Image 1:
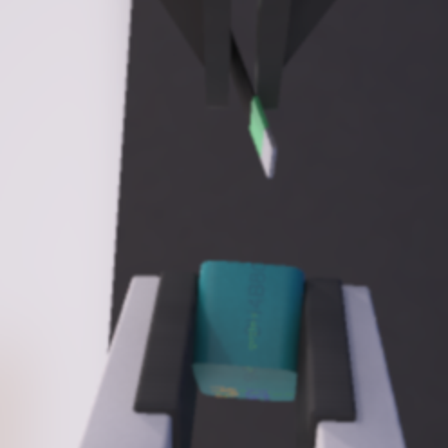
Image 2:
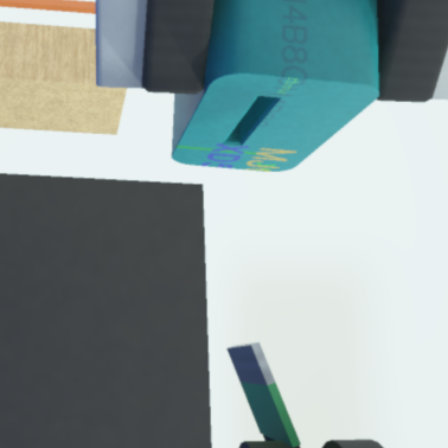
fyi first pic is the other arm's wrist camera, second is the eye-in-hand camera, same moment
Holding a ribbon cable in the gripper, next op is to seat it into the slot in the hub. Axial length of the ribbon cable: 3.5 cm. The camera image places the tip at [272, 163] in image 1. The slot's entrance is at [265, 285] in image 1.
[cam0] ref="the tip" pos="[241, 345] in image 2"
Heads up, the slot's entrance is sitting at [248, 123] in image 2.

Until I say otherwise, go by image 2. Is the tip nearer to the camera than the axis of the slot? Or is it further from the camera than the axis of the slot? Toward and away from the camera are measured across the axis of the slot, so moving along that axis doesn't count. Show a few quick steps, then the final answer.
Image 2: tip at [241, 345], slot at [248, 123]
Image 1: tip at [272, 163], slot at [265, 285]
Let g be the gap along the axis, d the offset away from image 2's camera, and s the offset to the right in image 2
s ≈ -0.2 mm
In image 2 it looks 22.9 mm out along the axis: 0.93 g + 0.38 d = 22.9
In image 1 it looks 21.2 mm out along the axis: 0.96 g - 0.28 d + 0.07 s = 21.2
Solving: g = 23.1 mm, d = 3.6 mm
So: further

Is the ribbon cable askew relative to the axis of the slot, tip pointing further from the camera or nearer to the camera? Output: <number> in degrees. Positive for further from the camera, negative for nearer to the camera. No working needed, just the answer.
-6

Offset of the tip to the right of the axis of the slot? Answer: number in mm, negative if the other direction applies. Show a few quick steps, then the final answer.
Tip at [241, 345], slot at [248, 123]
Gap along the axis ≈ 23.2 mm
Pushed straight in, it lands at [246, 135]
Its miss has a component of 2.3 px to the left
Scale that way ≈ 9.35 px/mm
Offset = 2.3 / 9.35 = 0.2 mm
So: -0.2

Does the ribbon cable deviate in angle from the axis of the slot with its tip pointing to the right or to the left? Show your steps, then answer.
Tip at [241, 345]
10 mm back along its center line: [278, 438]
If it were straight, that would be at [239, 444]
The difference has a component of 40.1 px to the right
At about 10.1 px/mm, that's 40.1 / 10.1 = 4.0 mm
Its tail end leans asin(4.0 / 10) = 24° that way, so its tip points to the left
So: left
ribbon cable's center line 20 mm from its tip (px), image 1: [235, 65]
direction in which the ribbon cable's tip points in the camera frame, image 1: [0.33, 0.91, -0.23]
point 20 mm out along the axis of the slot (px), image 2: [244, 311]
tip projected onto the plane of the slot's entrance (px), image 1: [261, 291]
